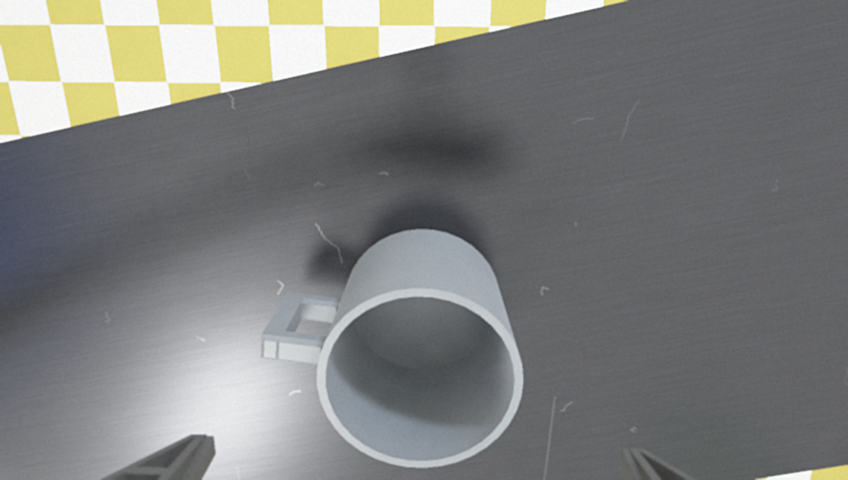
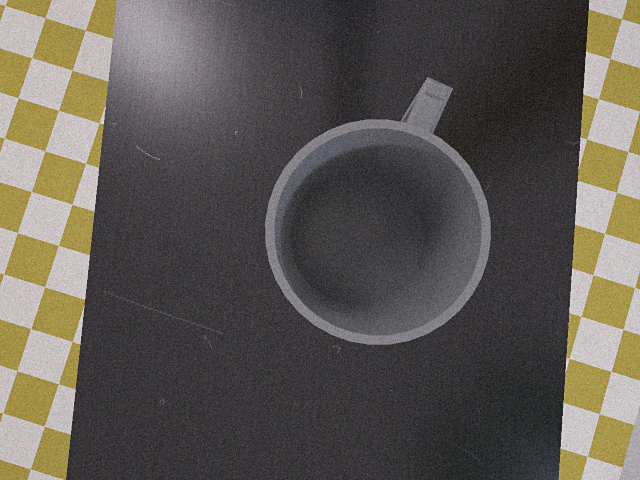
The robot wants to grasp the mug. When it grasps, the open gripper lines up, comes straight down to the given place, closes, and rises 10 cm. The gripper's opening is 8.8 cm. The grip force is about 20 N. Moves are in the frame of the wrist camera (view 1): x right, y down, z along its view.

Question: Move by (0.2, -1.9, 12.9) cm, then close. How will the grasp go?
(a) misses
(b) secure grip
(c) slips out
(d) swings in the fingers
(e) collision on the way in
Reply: b

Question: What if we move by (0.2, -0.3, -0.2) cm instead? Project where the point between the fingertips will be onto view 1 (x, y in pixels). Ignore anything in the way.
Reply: (427, 441)

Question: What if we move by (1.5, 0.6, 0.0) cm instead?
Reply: (487, 479)

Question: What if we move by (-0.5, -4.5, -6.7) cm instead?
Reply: (358, 249)

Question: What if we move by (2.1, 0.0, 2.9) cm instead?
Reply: (494, 409)
